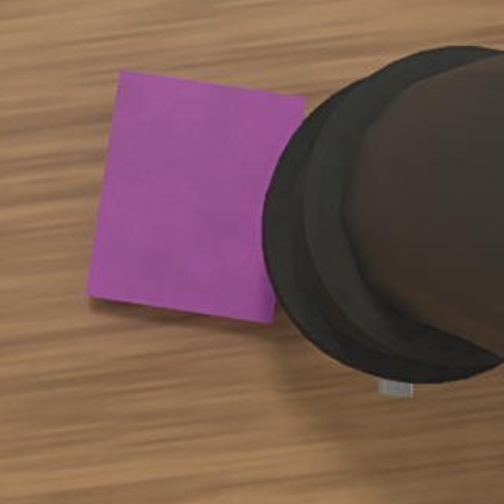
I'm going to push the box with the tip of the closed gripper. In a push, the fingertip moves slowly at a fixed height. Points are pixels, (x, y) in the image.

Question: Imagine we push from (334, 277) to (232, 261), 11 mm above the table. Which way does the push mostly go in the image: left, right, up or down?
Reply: left

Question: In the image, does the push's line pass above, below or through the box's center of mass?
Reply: Below it

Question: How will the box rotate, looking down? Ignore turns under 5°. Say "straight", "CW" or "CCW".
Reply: CW
